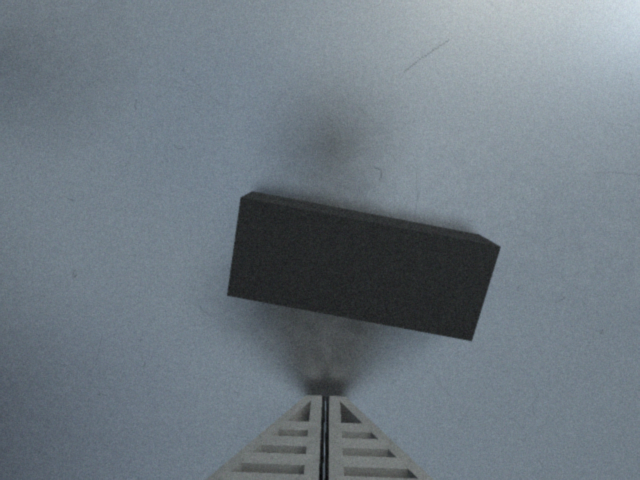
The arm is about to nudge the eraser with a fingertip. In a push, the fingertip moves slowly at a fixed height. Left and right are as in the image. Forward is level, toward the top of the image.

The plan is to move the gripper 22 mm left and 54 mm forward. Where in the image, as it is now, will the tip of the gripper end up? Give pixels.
(237, 216)

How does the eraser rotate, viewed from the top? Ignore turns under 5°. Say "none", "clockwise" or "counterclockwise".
clockwise
